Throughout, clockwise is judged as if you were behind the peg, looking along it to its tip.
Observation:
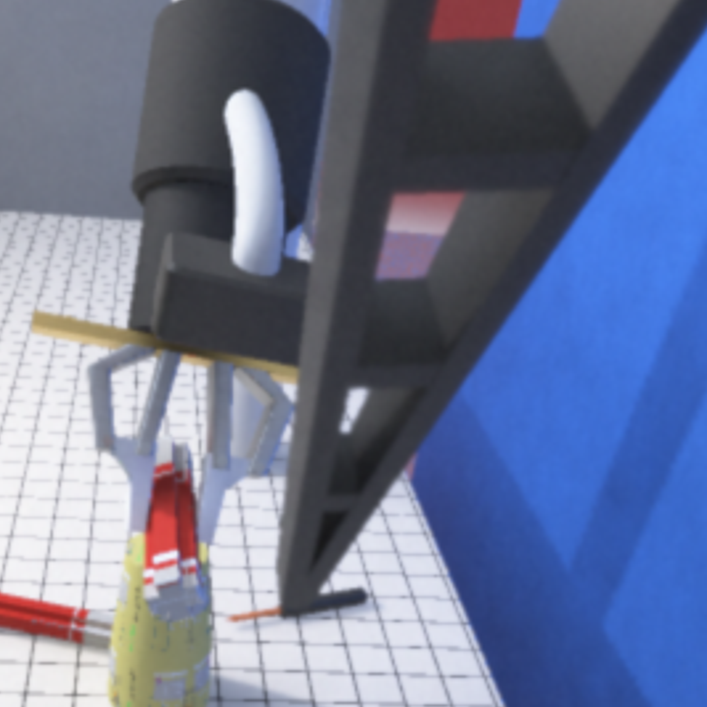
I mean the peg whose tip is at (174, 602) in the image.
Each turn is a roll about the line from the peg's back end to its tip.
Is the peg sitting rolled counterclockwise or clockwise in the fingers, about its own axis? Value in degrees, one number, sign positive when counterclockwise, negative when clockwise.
-29
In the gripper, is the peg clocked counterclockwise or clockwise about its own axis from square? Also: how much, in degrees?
29° clockwise
